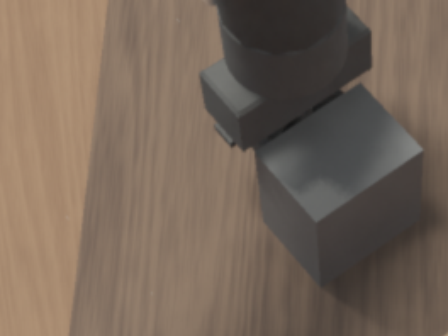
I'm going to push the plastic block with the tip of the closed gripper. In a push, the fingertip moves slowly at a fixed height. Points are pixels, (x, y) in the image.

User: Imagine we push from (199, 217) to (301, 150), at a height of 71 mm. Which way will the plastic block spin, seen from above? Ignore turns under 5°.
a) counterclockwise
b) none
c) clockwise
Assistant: c
